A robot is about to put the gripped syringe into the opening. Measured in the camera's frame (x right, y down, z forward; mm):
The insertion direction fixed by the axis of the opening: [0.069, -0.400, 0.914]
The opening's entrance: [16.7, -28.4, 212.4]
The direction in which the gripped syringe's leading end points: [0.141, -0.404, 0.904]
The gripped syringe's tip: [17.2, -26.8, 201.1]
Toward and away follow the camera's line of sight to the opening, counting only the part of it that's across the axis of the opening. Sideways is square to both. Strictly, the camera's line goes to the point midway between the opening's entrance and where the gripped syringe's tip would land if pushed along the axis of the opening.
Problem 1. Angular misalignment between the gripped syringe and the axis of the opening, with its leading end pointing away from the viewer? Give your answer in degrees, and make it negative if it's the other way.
0

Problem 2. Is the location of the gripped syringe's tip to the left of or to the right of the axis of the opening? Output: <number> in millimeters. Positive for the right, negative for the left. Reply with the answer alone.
1.4

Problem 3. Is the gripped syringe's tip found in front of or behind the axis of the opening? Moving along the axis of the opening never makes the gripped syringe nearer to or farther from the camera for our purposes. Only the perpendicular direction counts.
In front

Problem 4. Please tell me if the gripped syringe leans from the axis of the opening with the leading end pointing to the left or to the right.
Right
